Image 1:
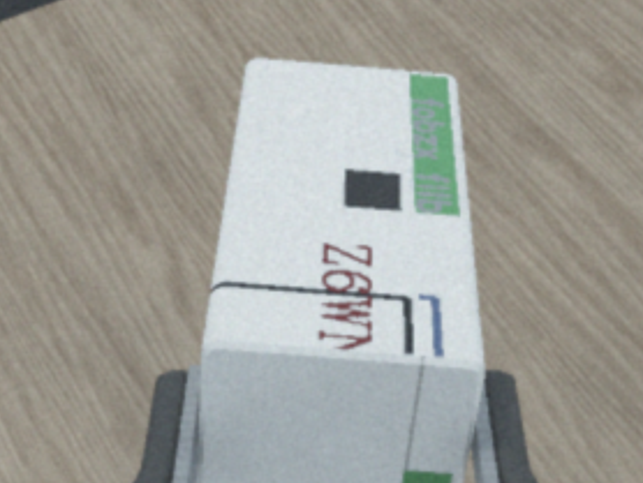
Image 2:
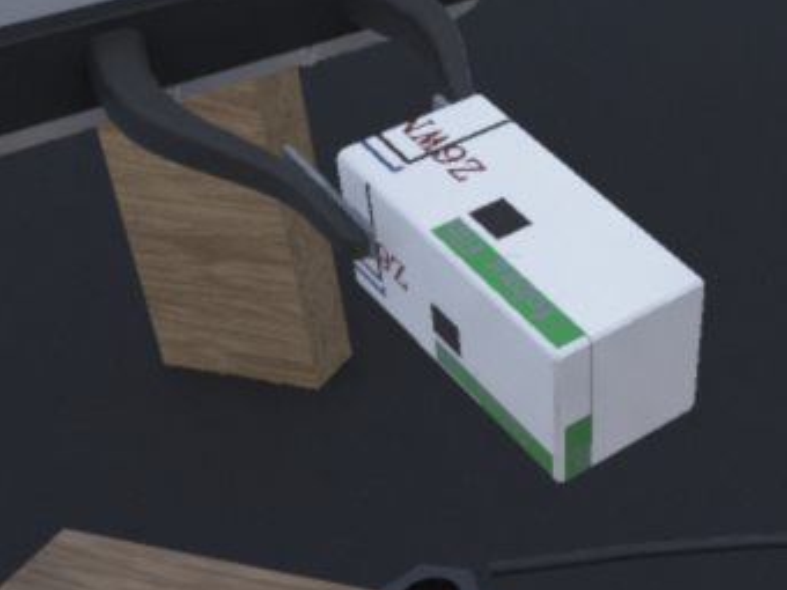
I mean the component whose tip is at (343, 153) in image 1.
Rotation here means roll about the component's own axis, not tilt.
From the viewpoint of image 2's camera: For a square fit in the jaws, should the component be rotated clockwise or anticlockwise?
Clockwise
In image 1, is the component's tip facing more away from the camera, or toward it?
Away
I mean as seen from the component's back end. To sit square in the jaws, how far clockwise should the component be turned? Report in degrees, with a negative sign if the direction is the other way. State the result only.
-5
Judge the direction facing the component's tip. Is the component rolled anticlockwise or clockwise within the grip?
Anticlockwise
